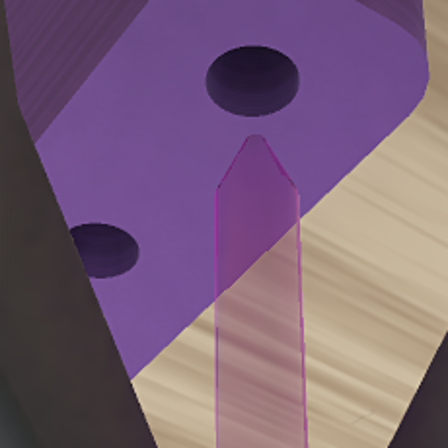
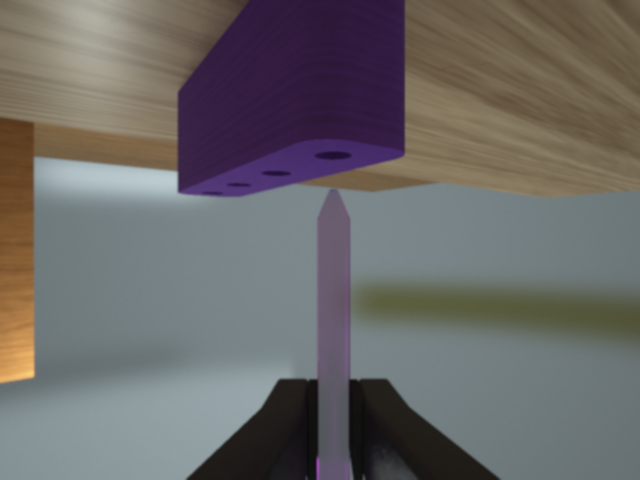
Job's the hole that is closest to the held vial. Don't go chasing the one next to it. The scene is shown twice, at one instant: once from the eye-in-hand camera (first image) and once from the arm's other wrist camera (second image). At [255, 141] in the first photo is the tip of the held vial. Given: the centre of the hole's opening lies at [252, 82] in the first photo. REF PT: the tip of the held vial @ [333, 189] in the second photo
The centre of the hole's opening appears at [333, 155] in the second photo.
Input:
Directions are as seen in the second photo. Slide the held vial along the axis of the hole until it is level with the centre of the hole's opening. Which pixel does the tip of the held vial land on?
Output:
[333, 155]

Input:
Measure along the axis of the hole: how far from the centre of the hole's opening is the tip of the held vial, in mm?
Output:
9 mm

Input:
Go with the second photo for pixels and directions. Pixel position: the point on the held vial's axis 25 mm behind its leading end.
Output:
[333, 288]

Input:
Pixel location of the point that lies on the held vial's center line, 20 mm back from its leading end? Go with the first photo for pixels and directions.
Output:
[258, 301]

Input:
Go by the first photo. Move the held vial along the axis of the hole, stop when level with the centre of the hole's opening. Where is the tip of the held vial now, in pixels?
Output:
[253, 77]

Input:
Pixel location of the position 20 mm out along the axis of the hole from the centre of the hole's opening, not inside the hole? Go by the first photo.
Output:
[255, 233]
